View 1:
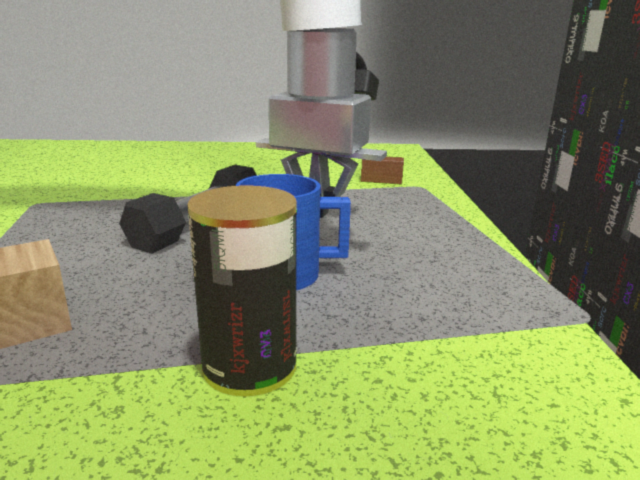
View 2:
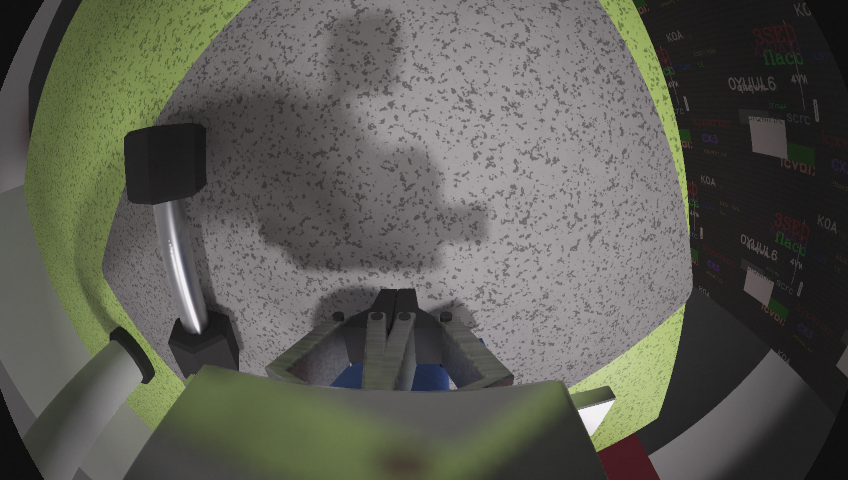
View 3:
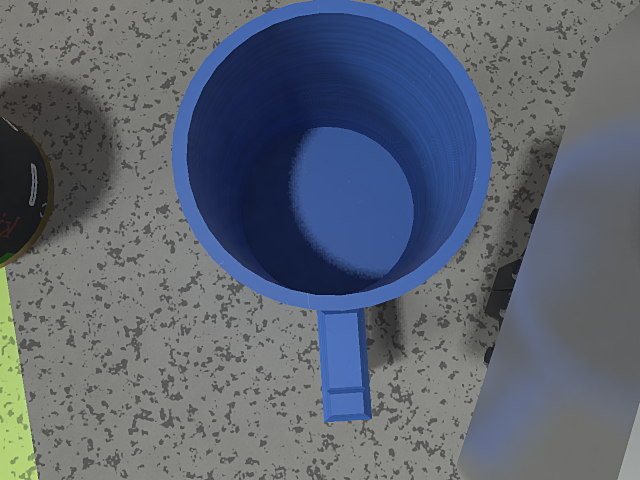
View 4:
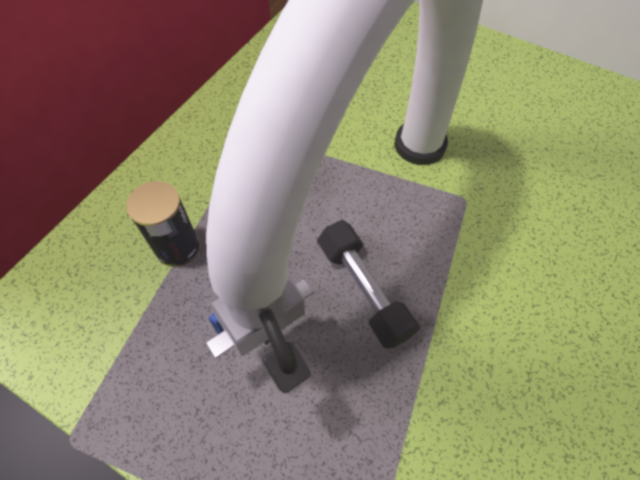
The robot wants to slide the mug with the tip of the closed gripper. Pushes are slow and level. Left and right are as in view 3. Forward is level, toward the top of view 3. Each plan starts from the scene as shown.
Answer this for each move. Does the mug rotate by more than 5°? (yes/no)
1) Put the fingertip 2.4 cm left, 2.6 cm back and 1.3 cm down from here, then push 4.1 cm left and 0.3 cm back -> yes
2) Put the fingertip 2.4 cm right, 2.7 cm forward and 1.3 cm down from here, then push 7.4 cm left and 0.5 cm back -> yes
